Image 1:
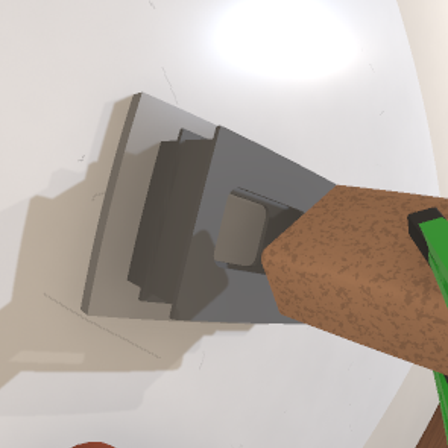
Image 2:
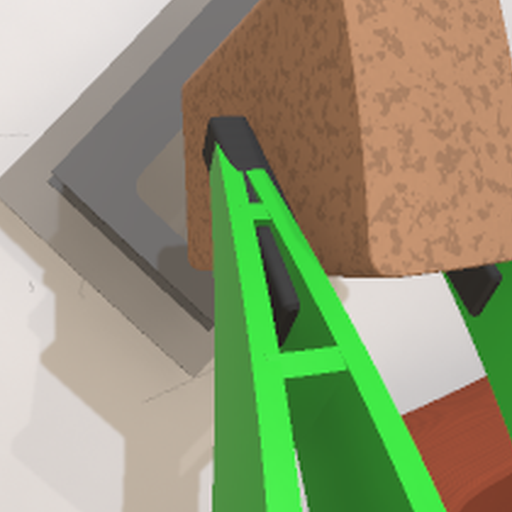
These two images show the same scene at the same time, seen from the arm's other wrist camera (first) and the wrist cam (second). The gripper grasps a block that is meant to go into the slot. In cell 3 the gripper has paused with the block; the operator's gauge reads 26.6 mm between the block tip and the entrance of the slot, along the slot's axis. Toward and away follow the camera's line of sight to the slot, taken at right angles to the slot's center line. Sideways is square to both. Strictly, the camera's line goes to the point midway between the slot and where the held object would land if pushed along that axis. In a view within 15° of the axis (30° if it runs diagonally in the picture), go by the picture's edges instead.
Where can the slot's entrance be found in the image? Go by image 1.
(265, 236)

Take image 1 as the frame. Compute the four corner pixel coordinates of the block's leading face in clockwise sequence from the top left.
(258, 253), (339, 181), (352, 242), (281, 318)

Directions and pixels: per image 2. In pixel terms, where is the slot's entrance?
(224, 160)

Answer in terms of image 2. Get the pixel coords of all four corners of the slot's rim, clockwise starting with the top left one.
(236, 65), (309, 134), (207, 261), (128, 187)

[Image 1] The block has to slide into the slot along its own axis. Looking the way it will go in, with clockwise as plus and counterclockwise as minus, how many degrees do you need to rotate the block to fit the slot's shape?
+44°

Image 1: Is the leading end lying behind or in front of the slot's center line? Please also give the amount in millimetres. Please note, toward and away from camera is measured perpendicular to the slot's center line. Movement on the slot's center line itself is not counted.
In front, 8 mm

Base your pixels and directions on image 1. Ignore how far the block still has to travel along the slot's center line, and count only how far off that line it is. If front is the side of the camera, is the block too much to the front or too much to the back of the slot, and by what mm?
Too much to the front, 8 mm.

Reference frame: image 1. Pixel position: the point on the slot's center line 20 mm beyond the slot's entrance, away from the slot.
(311, 247)

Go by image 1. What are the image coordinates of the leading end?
(312, 247)

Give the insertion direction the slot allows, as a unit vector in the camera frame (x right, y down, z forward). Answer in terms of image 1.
[-0.68, -0.18, 0.71]

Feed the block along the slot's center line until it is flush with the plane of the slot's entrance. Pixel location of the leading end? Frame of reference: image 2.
(202, 186)

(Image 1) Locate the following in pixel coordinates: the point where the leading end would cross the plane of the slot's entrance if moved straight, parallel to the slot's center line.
(248, 232)

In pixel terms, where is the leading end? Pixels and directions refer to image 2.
(238, 172)

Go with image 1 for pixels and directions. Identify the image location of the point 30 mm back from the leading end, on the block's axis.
(408, 269)

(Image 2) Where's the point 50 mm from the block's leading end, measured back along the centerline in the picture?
(361, 119)

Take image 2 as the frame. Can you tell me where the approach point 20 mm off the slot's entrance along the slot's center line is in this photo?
(252, 146)

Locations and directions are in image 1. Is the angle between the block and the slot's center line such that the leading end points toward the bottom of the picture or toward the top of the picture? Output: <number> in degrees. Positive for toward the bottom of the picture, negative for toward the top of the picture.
0

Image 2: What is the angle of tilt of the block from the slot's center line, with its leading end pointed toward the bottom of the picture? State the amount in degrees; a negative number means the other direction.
0

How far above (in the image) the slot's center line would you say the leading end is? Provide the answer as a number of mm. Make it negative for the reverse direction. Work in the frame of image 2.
-4

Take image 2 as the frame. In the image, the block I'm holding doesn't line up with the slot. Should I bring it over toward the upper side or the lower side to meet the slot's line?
upper
